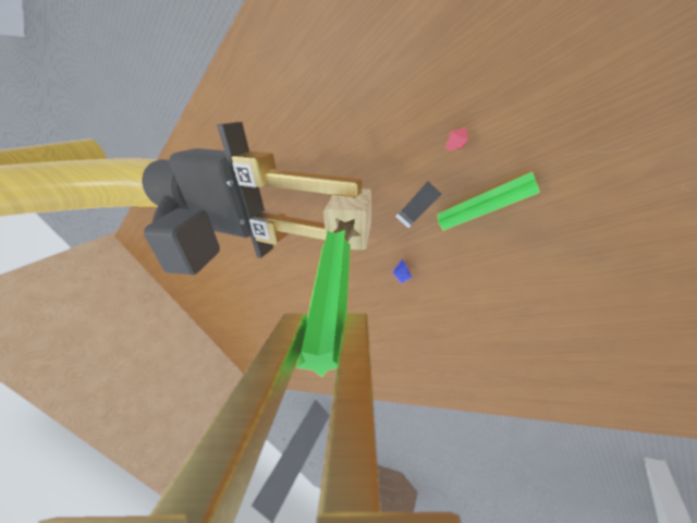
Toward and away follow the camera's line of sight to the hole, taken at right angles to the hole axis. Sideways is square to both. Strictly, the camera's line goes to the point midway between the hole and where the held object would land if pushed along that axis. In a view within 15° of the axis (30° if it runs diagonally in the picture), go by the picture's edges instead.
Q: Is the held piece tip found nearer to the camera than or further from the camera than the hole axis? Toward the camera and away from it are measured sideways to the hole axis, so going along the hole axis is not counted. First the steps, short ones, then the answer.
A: Leading end at (336, 240), hole at (345, 230)
Gap along the axis ≈ 5.5 mm
Pushed straight in, it lands at (338, 236)
Its miss has a component of 8.6 px further from the camera
Scale that way ≈ 1.27 px/mm
Offset = 8.6 / 1.27 = 6.8 mm
Answer: further
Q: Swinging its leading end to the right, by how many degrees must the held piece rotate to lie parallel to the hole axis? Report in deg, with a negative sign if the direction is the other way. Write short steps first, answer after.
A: Leading end at (336, 240)
50 mm back along its center line: (329, 291)
If it were straight, that would be at (317, 289)
The difference has a component of 11.8 px to the right
At about 1.96 px/mm, that's 11.8 / 1.96 = 6.0 mm
Its tail end leans asin(6.0 / 50) = 7° that way, so its leading end points to the left
Answer: 7
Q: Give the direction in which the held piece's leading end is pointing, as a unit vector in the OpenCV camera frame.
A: [-0.01, -0.61, 0.79]
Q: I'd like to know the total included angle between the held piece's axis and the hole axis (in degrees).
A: 7 deg
